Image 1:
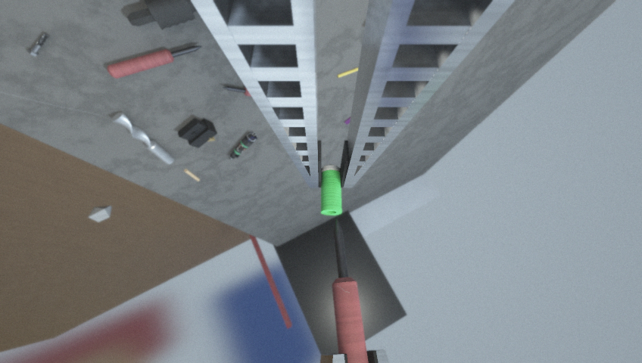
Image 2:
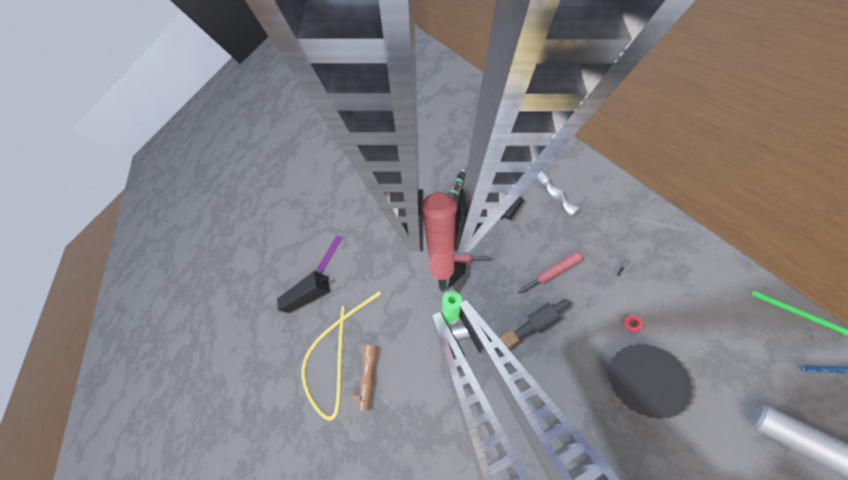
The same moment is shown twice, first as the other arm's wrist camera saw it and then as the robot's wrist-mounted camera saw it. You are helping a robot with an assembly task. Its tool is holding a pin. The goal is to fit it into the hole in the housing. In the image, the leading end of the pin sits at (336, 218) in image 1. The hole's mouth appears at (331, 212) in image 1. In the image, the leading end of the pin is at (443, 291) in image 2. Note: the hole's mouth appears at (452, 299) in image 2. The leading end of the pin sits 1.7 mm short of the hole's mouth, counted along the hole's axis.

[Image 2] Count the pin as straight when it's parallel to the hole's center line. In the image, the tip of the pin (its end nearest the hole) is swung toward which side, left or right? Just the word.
right
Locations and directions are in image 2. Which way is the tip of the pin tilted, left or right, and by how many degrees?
Right, 2 degrees
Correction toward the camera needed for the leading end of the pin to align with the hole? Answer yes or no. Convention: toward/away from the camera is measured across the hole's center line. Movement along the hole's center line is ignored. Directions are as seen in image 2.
yes
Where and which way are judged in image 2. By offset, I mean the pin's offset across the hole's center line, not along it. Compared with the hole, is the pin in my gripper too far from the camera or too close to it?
It's too far from the camera.
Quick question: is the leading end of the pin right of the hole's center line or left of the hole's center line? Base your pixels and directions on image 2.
left
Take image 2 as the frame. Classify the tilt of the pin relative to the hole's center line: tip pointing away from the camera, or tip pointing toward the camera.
away
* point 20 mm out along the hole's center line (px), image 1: (332, 255)
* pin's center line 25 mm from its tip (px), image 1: (342, 272)
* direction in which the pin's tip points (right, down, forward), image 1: [-0.09, -0.88, 0.46]
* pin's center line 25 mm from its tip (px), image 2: (442, 272)
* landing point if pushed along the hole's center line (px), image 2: (442, 293)
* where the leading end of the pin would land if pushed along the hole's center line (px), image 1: (336, 215)
